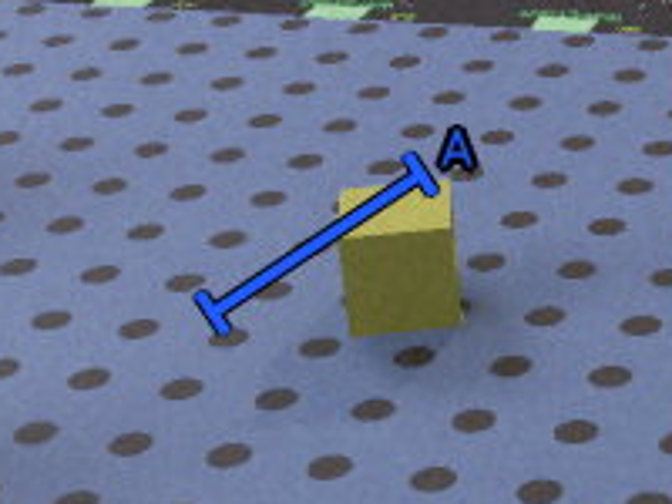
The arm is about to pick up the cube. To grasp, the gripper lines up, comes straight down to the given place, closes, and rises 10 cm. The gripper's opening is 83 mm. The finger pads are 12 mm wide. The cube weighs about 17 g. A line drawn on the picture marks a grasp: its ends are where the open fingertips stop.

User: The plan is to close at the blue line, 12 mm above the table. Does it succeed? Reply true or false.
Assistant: false
